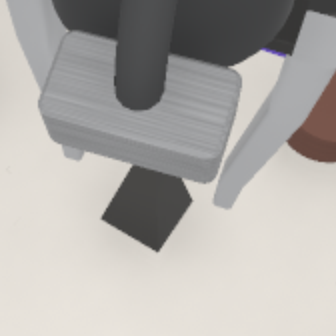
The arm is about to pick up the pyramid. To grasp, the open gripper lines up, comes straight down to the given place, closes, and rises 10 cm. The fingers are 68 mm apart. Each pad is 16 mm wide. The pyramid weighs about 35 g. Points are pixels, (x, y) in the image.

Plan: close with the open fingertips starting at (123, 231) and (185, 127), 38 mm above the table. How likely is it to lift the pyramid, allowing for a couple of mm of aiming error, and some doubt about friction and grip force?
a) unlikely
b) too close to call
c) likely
c
